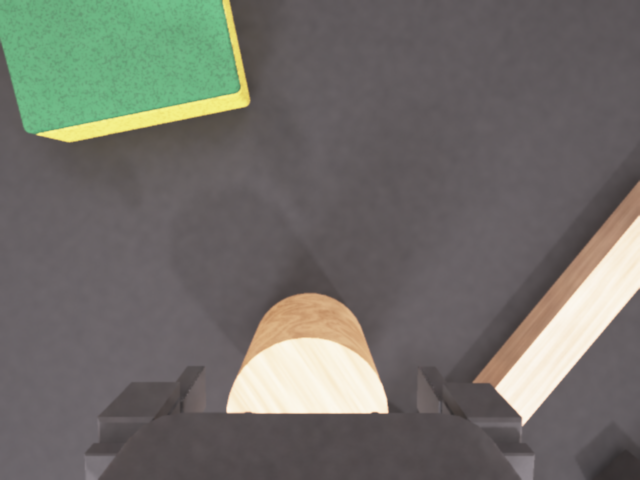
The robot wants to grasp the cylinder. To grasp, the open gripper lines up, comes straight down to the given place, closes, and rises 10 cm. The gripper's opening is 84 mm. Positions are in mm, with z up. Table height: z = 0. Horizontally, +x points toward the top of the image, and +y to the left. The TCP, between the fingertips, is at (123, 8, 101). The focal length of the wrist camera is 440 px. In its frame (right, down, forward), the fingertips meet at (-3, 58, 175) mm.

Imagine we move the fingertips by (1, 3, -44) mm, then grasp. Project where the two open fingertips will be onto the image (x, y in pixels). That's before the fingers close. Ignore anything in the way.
(221, 347) and (391, 347)

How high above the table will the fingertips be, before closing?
57 mm

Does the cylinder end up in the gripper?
Yes

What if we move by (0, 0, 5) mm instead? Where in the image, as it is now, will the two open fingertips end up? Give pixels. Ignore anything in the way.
(202, 392) and (420, 392)

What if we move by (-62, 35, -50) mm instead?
(164, 460) and (325, 460)

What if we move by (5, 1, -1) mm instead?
(202, 372) and (413, 373)

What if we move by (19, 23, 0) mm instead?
(144, 340) and (359, 341)
